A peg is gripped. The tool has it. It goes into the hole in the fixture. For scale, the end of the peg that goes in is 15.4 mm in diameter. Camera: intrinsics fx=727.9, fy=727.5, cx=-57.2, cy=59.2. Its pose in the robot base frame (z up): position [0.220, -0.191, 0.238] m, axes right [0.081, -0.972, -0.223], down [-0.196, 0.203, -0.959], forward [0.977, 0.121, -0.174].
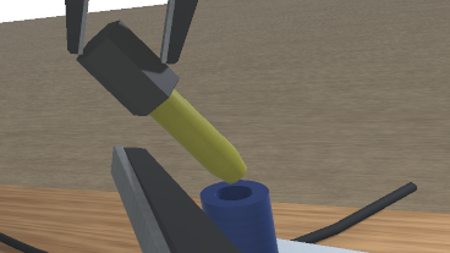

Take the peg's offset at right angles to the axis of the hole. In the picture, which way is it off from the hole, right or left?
right
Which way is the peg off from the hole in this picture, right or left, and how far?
Right, 3 mm
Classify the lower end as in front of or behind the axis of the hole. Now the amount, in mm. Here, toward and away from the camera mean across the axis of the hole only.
2 mm in front
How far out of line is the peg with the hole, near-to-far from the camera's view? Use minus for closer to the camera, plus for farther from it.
-2 mm
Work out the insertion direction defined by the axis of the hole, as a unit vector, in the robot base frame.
[0.00, 0.00, -1.00]
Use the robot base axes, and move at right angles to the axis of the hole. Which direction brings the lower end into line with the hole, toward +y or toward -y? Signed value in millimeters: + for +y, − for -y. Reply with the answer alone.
2
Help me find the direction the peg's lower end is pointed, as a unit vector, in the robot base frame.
[-0.03, -0.56, -0.83]
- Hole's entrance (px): [233, 192]
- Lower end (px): [237, 174]
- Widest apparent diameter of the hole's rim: 38 px
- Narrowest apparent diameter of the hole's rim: 15 px
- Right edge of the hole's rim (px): [253, 191]
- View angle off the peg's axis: 65.6°
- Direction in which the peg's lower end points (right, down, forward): [0.72, 0.69, 0.05]
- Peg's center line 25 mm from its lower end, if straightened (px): [228, 120]
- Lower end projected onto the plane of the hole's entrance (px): [240, 194]
